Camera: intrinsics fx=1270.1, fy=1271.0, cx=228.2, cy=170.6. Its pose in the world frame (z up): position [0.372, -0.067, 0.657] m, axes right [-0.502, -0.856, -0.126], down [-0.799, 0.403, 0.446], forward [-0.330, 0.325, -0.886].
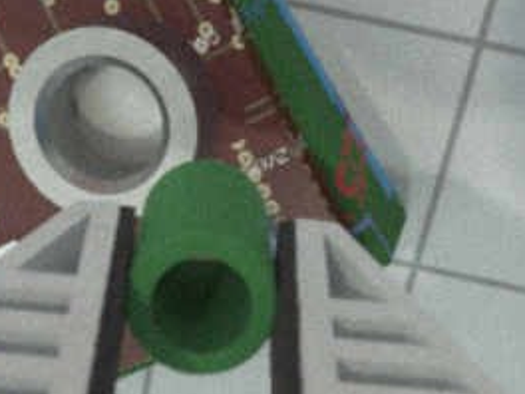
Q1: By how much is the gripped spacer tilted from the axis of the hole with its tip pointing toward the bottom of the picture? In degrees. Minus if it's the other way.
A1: 1
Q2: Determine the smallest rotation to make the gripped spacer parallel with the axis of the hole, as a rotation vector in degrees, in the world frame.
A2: [-12, 6, 3]
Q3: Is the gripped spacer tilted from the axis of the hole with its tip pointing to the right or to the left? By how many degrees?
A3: left, 14 degrees
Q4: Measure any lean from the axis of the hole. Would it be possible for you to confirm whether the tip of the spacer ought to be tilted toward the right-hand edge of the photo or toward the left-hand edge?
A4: It ought to be tilted toward the right-hand edge.
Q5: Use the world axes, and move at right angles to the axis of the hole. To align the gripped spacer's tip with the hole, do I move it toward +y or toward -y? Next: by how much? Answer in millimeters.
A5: +y, 12 mm
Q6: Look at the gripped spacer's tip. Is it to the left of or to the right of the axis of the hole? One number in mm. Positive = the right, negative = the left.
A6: 17
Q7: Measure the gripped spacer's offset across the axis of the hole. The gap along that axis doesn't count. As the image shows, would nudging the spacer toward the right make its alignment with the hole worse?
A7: Yes
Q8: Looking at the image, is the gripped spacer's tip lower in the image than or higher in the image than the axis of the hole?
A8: lower
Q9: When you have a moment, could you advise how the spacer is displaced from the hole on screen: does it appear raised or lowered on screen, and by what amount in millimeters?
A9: Lowered, 6 mm
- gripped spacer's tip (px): (204, 220)
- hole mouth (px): (101, 125)
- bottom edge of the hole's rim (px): (102, 183)
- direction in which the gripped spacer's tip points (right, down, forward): [-0.01, -0.25, 0.97]
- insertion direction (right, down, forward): [0.23, -0.26, 0.94]
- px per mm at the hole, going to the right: 7.6
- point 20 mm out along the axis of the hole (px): (41, 166)
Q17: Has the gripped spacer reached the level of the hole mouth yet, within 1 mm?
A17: no
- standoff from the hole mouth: 15 mm
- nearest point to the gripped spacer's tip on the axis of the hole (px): (56, 156)
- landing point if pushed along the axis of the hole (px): (236, 183)
